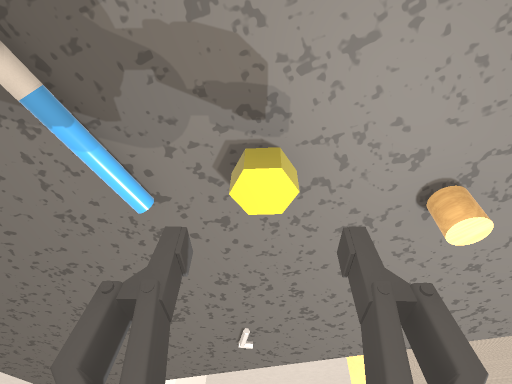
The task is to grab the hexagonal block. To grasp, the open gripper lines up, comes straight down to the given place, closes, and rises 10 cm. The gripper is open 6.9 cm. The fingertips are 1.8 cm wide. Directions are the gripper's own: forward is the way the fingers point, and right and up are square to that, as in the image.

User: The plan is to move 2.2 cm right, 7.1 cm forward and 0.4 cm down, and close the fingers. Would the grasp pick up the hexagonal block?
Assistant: No

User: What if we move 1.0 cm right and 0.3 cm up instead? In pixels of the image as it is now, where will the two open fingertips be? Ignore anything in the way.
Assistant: (211, 235) and (362, 236)

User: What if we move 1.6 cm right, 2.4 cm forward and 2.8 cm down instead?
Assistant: (233, 237) and (351, 237)
